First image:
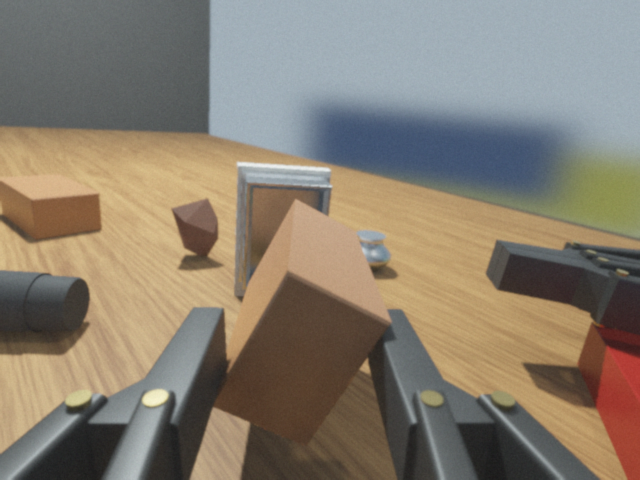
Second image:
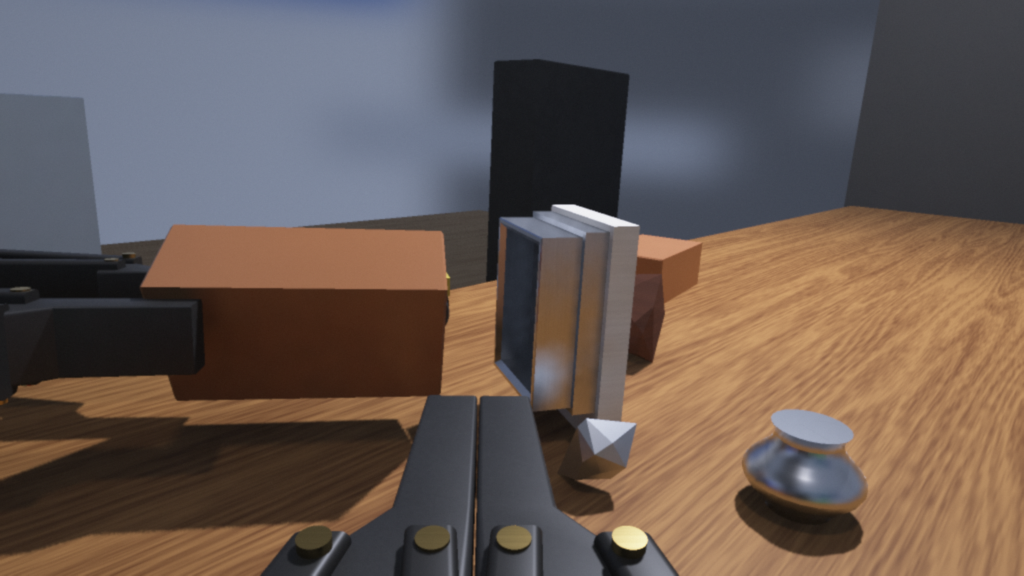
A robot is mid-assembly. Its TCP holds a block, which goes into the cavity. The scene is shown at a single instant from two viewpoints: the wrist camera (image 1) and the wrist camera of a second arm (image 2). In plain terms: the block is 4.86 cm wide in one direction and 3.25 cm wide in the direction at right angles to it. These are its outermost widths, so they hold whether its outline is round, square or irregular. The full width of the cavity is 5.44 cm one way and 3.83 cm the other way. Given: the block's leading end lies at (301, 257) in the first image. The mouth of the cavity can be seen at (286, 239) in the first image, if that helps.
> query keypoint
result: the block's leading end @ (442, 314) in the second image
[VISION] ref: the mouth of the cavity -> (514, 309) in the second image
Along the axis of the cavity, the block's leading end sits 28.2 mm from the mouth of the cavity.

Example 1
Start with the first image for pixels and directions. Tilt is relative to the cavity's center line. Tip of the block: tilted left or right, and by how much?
Right by 9°
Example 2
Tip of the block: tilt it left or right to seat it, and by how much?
Left by 9°
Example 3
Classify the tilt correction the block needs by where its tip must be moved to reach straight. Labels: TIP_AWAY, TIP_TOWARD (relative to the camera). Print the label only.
TIP_TOWARD
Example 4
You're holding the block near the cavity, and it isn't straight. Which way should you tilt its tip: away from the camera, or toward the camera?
toward
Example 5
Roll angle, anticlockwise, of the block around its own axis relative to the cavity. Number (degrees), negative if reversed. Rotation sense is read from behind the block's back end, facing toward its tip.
-24
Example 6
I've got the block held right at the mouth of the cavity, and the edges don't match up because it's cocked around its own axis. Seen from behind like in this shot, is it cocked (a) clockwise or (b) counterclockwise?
a
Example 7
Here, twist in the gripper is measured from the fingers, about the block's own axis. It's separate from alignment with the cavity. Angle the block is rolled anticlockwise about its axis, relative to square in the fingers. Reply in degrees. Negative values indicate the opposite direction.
-28
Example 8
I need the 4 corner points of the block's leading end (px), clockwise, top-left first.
(296, 201), (352, 231), (305, 308), (251, 281)
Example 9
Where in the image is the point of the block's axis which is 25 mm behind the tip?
(300, 277)
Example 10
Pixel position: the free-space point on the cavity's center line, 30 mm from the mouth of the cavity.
(294, 259)
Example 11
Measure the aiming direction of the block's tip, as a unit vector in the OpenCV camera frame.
[-0.03, -0.31, 0.95]
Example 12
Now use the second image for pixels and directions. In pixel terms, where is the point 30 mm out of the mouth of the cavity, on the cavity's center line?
(434, 313)
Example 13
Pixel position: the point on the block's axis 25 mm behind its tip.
(369, 314)
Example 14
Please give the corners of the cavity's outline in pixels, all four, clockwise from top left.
(501, 228), (536, 246), (528, 397), (496, 359)
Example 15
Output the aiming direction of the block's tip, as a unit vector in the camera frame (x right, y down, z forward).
[0.99, 0.01, 0.17]
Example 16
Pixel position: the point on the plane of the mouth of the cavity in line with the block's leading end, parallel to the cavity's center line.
(517, 310)
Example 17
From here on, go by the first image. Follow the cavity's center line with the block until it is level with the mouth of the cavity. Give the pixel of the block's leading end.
(293, 238)
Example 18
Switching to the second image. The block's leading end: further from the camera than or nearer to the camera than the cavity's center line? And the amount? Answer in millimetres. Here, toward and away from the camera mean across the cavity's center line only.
4 mm nearer
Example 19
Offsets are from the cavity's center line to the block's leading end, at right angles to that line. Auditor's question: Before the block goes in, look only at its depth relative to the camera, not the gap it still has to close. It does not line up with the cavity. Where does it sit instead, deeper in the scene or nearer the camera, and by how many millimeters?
Nearer the camera, 4 mm
